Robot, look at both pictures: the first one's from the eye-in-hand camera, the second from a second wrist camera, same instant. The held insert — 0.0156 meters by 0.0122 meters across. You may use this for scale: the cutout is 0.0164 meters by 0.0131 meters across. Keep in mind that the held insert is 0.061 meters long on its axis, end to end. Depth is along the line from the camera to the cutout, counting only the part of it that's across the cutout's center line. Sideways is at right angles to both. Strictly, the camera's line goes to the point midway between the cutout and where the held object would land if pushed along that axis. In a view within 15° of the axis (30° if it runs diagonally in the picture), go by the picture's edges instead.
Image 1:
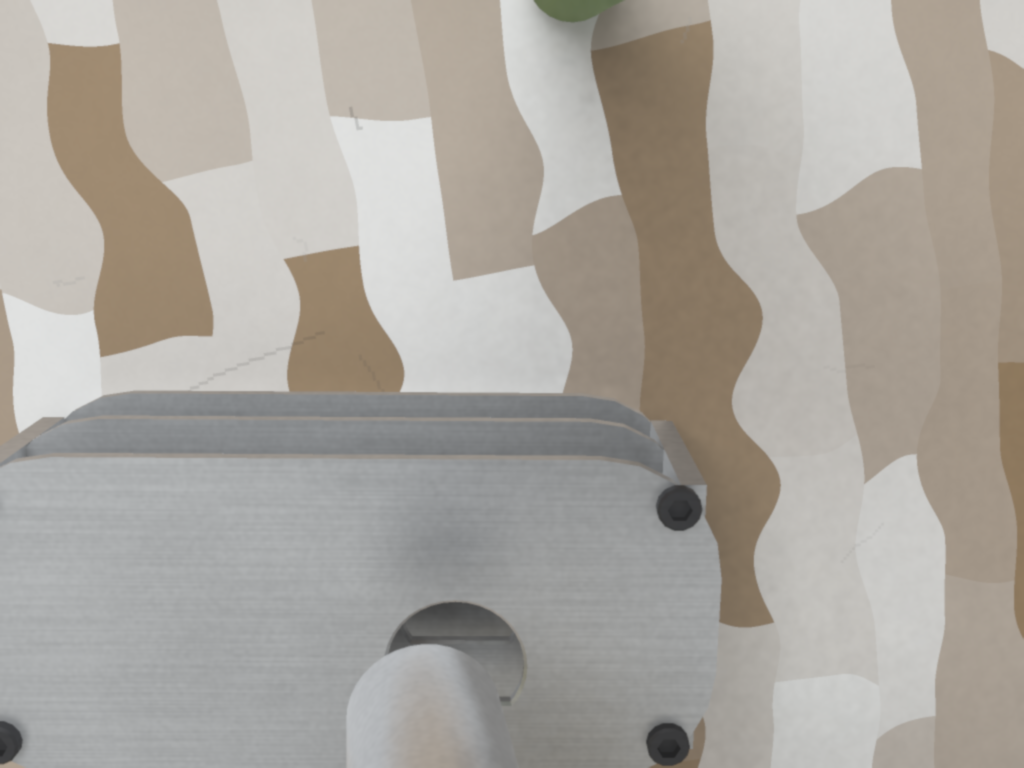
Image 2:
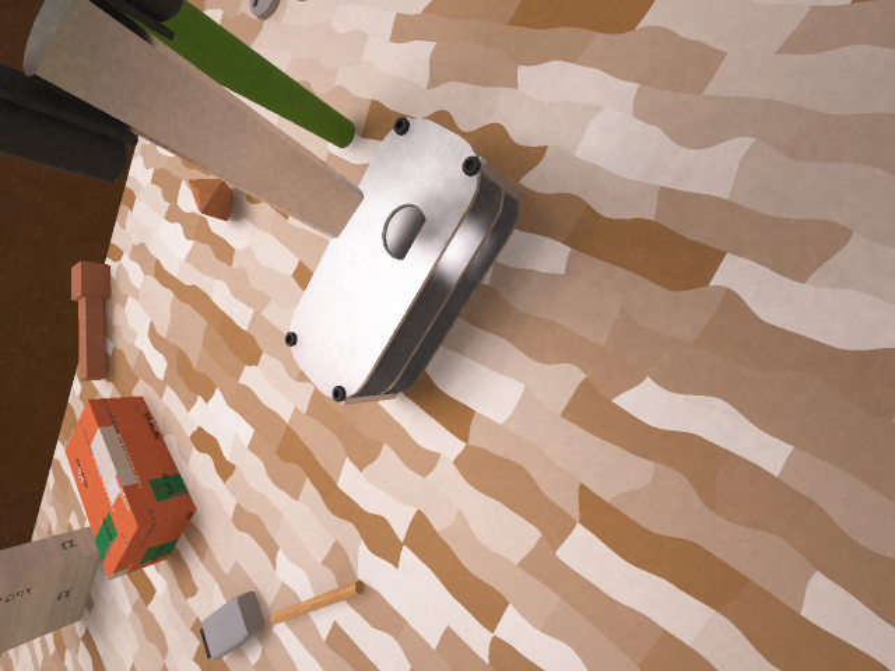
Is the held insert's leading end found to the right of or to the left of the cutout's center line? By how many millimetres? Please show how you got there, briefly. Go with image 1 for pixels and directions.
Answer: Tip at [424, 716], cutout at [455, 666]
Gap along the axis ≈ 20.2 mm
Pushed straight in, it lands at [435, 626]
Its miss has a component of 24.0 px left
Scale that way ≈ 8.41 px/mm
Offset = 24.0 / 8.41 = 2.9 mm
Answer: 2.9 mm left

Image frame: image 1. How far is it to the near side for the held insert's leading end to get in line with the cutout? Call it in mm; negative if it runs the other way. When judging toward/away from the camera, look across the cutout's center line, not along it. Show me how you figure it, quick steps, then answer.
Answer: Image 1: tip at [424, 716], cutout at [455, 666]
Image 2: tip at [341, 211], cutout at [403, 231]
Let g be the gap along the axis, d the offset away from image 1's camera, and s the offset to the right in image 1
s ≈ -2.9 mm
In image 1 it looks 5.1 mm out along the axis: 0.47 g + 0.88 d + 0.02 s = 5.1
In image 2 it looks 17.3 mm out along the axis: 0.65 g - 0.73 d - 0.21 s = 17.3
Solving: g = 20.2 mm, d = -4.9 mm
Answer: -4.9

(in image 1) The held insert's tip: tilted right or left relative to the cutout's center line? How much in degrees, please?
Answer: 7° left

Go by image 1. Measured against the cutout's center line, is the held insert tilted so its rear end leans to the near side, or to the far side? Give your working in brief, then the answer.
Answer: If it were straight, the held insert would be seen about 31° from end-on
It's seen about 28° from end-on
Its rear end leans 31 - 28 = 3° to the near side, so its tip points to the far side
Answer: Near side
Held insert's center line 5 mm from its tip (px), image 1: [427, 741]
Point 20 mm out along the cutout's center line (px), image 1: [447, 761]
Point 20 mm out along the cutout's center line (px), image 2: [357, 212]
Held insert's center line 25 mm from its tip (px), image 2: [263, 161]
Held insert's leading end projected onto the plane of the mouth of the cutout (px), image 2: [389, 230]
